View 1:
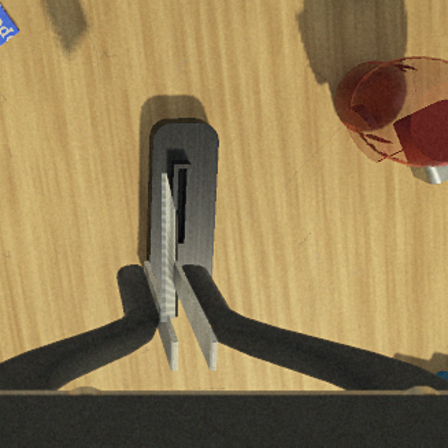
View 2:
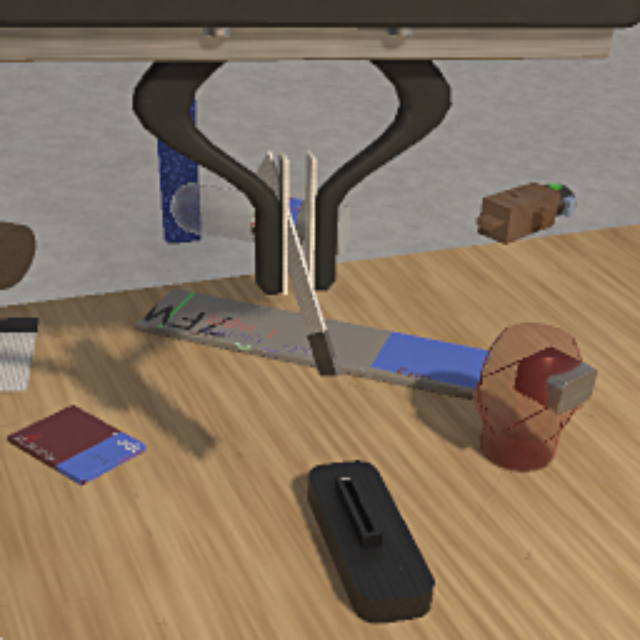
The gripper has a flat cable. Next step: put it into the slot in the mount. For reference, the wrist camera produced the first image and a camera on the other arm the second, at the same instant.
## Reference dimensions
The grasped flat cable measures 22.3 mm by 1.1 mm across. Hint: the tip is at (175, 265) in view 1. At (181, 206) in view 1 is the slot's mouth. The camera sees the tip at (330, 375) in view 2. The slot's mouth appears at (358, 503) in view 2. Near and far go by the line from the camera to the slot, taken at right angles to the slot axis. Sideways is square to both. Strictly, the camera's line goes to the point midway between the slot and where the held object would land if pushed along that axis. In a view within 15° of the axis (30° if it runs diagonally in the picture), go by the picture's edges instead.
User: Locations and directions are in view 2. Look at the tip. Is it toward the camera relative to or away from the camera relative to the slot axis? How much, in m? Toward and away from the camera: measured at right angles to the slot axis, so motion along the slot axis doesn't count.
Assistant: Toward, 0.003 m
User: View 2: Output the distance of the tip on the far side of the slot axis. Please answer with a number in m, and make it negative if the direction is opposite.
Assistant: -0.003
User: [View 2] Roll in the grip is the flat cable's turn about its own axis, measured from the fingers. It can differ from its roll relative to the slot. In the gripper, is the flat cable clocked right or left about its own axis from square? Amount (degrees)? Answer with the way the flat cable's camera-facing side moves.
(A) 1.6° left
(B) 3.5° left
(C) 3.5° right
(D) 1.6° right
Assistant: B
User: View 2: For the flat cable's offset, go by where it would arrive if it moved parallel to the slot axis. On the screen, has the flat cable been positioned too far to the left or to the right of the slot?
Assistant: It has been positioned too far to the left.
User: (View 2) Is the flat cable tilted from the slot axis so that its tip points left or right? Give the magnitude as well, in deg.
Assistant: Right, 21.2°
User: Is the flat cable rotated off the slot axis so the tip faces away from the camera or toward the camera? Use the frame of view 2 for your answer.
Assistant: Toward
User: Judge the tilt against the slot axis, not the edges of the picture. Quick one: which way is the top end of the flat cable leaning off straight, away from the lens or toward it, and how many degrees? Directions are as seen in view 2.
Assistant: Away from the lens, 25.4°
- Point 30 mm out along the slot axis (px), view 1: (206, 249)
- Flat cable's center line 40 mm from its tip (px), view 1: (166, 249)
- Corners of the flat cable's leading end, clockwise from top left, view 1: (173, 217), (177, 217), (178, 316), (173, 316)
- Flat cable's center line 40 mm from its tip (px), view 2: (274, 197)
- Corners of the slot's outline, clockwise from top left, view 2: (342, 478), (349, 477), (375, 530), (367, 531)
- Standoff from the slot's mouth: 0.038 m
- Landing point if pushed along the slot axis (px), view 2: (323, 508)
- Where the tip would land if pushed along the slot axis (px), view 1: (150, 207)
